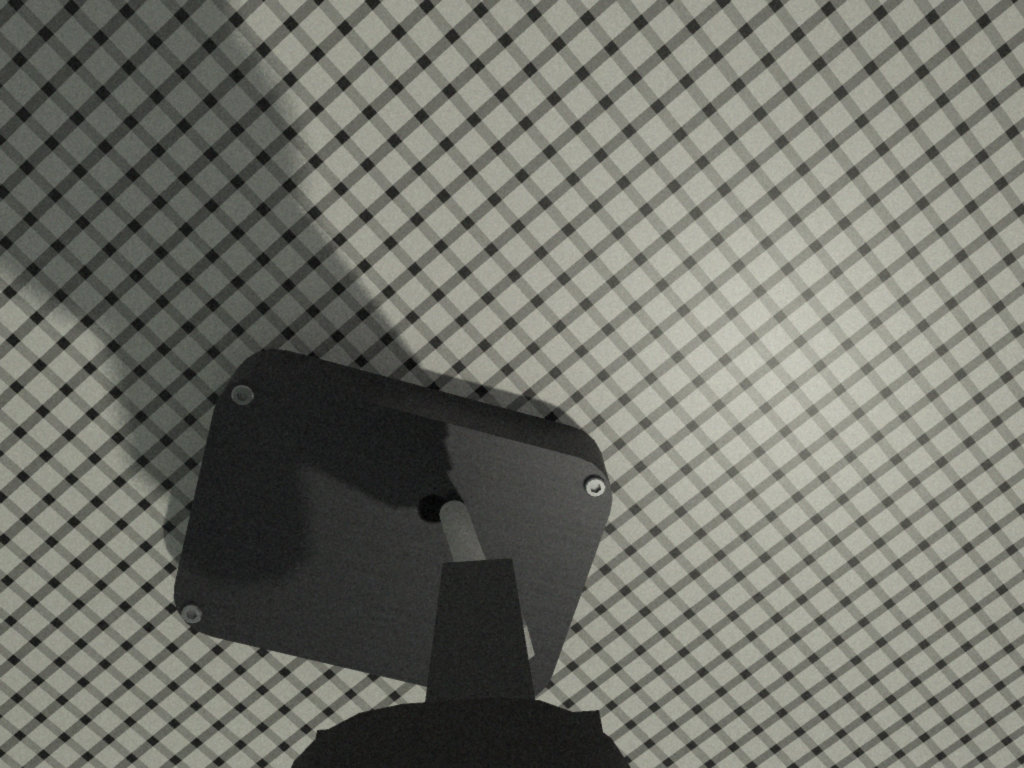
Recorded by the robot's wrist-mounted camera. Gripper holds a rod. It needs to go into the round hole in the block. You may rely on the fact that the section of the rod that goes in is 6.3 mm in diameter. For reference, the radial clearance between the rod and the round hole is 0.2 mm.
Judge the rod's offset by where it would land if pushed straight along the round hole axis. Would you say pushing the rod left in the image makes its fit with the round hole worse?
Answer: No
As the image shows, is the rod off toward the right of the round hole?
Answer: Yes
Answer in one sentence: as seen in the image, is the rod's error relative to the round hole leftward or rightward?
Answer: Its error is rightward.
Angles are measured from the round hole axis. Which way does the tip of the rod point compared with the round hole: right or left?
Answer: Left
